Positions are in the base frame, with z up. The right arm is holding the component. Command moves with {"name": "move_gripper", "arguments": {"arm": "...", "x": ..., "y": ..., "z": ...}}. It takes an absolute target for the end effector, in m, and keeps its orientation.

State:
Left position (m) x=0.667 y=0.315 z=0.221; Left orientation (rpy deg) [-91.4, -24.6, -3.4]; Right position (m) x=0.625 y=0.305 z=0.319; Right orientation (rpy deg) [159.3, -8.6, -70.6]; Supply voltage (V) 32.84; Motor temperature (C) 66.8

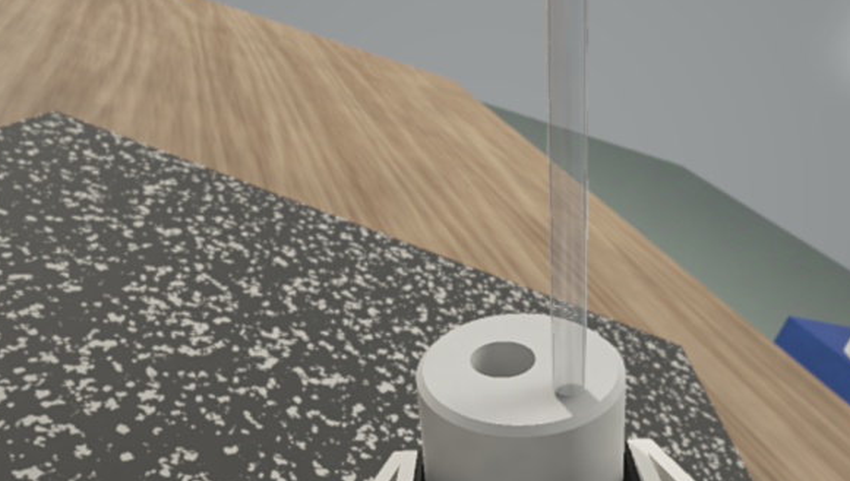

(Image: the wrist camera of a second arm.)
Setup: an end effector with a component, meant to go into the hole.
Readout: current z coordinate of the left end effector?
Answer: 0.221
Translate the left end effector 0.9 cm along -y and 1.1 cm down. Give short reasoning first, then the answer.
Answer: Now at x=0.667 y=0.315 z=0.221
Move by x=0.000 y=-0.009 z=-0.011
x: 0.667 + 0.000 = 0.667
y: 0.315 - 0.009 = 0.306
z: 0.221 - 0.011 = 0.210
Final answer: {"name": "move_gripper", "arguments": {"arm": "left", "x": 0.667, "y": 0.306, "z": 0.210}}
